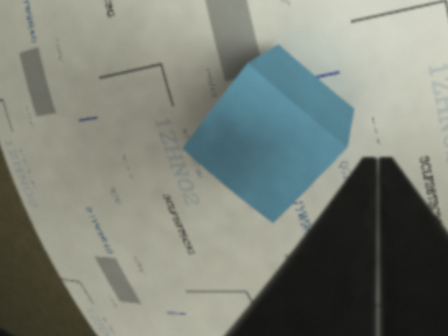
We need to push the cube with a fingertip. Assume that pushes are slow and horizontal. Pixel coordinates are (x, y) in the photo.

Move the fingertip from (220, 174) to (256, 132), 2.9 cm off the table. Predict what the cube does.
It slides, and turns clockwise by about 15° (seen from above).
